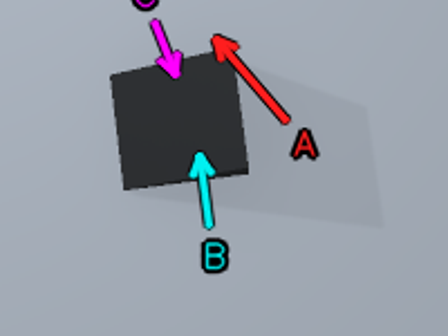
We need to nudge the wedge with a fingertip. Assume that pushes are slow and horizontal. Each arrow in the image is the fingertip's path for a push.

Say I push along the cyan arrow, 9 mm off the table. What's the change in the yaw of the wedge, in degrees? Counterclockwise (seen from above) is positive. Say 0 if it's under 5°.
0
